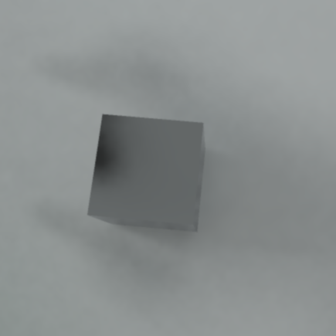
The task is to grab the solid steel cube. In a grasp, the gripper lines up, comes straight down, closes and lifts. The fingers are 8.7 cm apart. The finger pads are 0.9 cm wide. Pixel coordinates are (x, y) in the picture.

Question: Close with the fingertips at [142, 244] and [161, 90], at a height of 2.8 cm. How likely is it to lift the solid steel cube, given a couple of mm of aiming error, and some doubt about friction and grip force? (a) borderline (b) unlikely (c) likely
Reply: c
